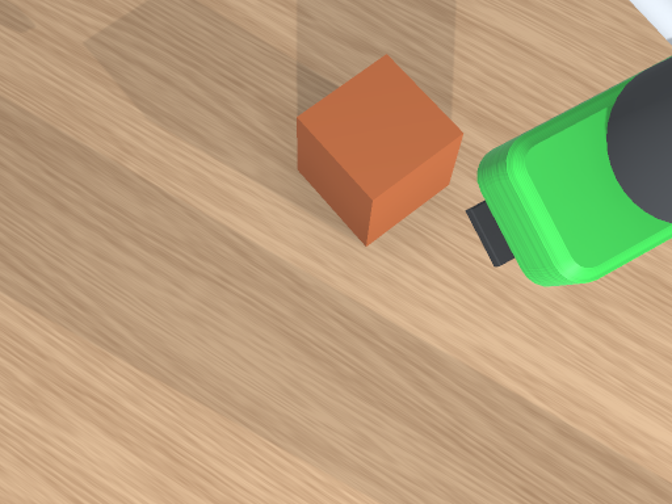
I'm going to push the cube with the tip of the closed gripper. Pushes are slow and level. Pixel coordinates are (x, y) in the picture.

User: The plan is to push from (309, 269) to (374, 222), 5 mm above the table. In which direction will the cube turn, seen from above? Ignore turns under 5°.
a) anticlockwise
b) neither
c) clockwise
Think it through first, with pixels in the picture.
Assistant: In the picture, it goes mostly right.
The center of mass is at (376, 152). Projected to the push's height, it's at (373, 173).
The push's line passes below the center of mass.
Pushing right, below the center of mass, turns it counterclockwise.
Answer: a
